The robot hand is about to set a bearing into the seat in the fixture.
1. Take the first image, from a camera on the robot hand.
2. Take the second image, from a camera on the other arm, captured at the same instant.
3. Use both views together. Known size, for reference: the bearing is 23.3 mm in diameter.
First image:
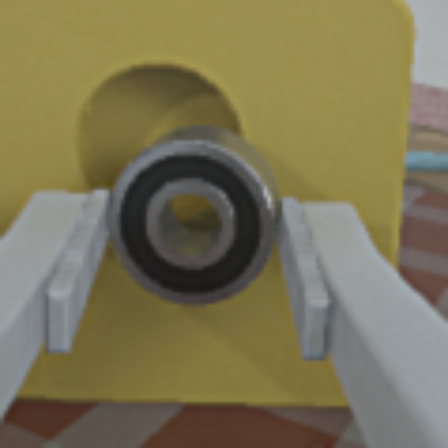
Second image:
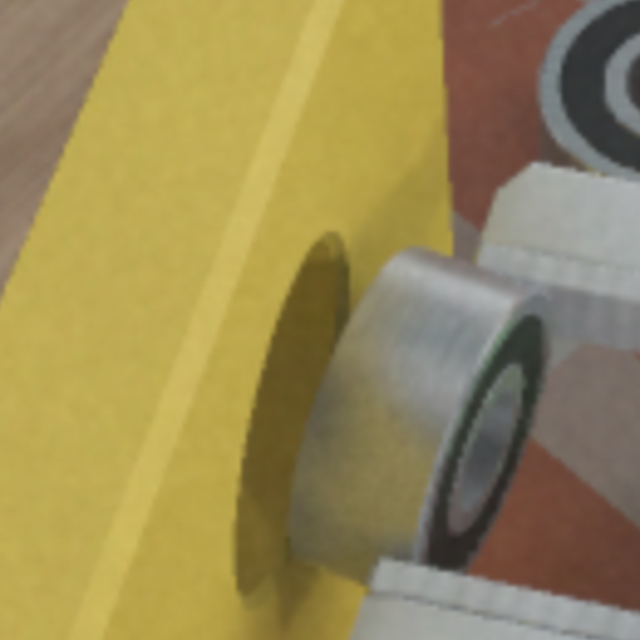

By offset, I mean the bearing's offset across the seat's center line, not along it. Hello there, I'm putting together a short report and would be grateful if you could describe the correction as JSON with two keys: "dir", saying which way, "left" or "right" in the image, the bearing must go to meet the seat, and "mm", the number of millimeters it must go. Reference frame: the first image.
{"dir": "left", "mm": 7.4}
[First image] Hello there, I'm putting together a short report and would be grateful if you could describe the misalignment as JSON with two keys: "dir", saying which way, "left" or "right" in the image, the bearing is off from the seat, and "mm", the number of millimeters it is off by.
{"dir": "right", "mm": 7.4}
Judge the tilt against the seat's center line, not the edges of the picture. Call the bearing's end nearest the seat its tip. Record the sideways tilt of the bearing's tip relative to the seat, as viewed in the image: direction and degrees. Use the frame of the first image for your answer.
Right, 9°
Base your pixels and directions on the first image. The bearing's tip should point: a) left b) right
a
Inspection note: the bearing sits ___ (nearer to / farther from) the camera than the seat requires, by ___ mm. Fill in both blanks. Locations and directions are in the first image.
Farther from, 6.9 mm
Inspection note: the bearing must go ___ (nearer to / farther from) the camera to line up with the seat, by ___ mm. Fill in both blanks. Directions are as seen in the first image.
Nearer to, 6.9 mm
